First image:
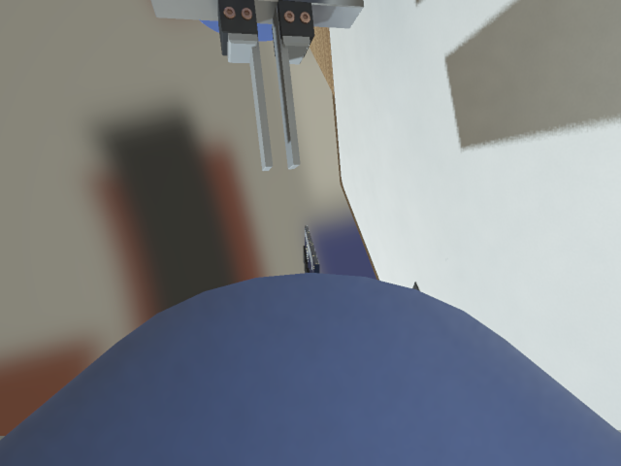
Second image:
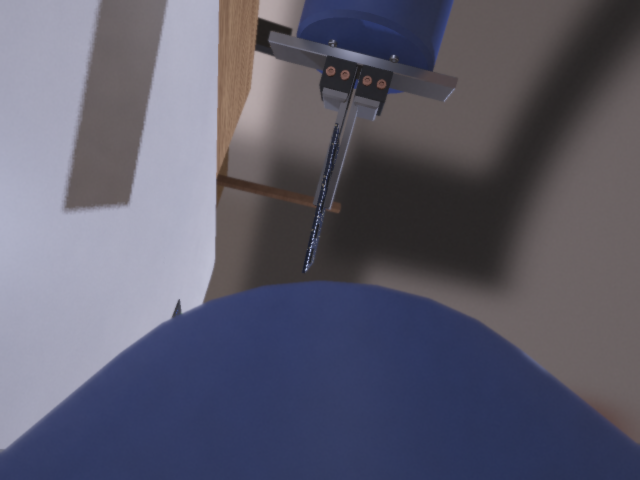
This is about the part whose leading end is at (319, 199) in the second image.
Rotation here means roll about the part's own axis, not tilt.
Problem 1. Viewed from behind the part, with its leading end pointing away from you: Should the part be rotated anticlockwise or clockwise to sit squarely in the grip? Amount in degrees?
anticlockwise, 3°
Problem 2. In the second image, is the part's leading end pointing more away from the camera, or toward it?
toward
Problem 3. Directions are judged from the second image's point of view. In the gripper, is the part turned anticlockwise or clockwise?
anticlockwise
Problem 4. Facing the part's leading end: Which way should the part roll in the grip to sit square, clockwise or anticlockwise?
clockwise
